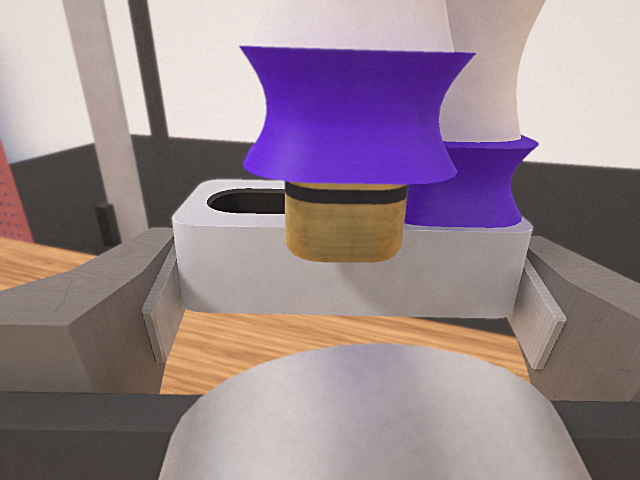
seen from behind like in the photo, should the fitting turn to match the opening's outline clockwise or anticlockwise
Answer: clockwise

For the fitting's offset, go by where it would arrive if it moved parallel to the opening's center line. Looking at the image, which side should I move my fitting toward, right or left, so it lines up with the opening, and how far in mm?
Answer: Left, 16.4 mm

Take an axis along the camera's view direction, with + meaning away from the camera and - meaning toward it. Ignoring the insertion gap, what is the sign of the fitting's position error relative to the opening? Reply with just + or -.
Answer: -

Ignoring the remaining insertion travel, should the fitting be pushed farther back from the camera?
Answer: Yes.

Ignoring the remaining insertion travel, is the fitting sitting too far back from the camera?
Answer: No.
